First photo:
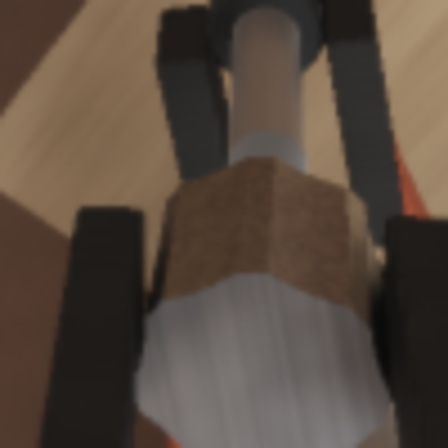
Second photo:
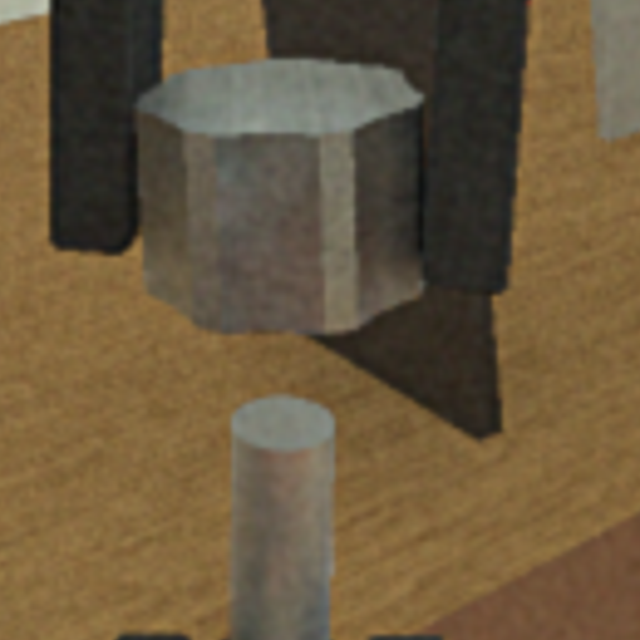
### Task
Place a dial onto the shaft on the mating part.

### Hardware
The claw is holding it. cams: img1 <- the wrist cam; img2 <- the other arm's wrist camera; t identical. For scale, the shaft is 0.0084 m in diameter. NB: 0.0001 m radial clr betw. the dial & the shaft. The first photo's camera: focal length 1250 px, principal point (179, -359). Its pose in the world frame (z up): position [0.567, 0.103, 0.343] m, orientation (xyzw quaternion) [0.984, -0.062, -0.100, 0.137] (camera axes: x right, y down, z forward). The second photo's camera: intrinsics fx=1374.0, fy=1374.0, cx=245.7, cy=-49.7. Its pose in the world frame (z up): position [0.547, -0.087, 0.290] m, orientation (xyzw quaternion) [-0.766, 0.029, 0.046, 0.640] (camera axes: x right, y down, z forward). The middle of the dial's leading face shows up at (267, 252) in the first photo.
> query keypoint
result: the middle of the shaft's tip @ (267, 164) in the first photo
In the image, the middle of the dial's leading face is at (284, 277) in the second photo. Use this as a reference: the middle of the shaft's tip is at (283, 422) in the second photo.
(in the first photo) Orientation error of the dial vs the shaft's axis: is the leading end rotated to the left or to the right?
Right
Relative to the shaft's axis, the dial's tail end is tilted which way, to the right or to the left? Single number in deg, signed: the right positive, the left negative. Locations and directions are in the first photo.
-3.0
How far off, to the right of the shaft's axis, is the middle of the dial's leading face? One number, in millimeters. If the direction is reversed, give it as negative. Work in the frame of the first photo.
-0.1
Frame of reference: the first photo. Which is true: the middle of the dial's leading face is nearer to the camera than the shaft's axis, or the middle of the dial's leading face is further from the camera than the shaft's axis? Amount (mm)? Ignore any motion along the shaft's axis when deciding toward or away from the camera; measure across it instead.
0.1 mm further
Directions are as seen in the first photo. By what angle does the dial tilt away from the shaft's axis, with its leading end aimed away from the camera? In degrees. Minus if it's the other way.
0.7
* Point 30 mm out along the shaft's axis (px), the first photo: (269, 409)
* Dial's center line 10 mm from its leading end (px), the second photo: (280, 155)
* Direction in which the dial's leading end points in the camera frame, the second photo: [0.04, 0.99, 0.17]
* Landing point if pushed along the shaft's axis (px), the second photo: (282, 423)
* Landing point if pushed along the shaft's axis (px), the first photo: (266, 165)
